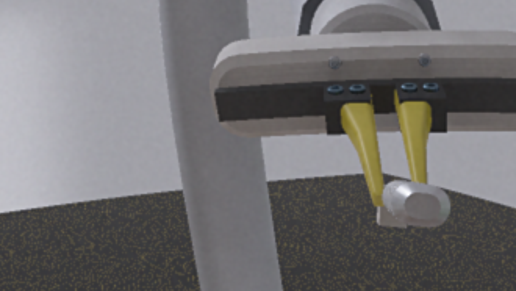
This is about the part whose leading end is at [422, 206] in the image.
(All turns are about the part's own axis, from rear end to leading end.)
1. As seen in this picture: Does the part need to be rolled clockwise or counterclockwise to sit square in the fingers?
Counterclockwise
